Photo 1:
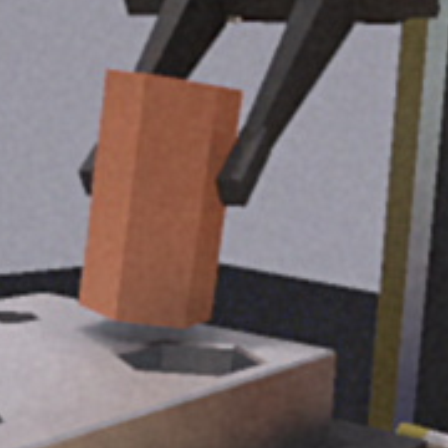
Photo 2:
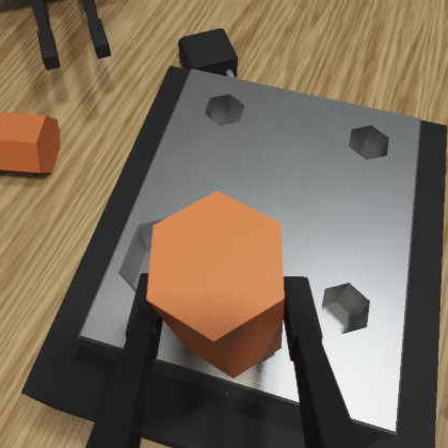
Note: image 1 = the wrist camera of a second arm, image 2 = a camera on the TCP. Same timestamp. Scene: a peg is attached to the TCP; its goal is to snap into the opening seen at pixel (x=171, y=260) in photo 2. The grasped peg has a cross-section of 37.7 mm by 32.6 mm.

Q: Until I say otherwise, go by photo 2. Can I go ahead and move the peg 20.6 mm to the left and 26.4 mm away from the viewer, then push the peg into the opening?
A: No. Tilt the peg's top 6° to the right, pivoting on its tip. Twist it 15° clockwise, as seen from its top. Then make that move, and slide it straight in.

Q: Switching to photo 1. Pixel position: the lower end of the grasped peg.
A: (144, 312)

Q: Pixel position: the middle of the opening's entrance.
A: (188, 357)

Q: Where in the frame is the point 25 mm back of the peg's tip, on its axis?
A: (156, 225)

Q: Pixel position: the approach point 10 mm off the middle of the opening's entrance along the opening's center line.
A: (190, 319)

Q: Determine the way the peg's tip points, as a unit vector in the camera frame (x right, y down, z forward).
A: [-0.15, 0.96, 0.24]

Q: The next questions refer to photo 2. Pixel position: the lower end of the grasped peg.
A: (233, 319)

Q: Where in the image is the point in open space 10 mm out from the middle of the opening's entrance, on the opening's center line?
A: (169, 250)

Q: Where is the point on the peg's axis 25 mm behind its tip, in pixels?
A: (228, 301)

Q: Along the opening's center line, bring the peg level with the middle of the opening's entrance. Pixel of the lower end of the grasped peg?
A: (233, 323)

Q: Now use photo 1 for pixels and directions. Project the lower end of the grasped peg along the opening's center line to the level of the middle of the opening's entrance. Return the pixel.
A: (144, 329)

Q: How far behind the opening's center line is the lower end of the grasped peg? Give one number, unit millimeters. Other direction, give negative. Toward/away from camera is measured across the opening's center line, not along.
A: +31.2

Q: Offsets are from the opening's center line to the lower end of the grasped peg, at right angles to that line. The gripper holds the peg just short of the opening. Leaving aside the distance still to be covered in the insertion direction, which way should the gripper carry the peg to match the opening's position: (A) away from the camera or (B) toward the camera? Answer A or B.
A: B
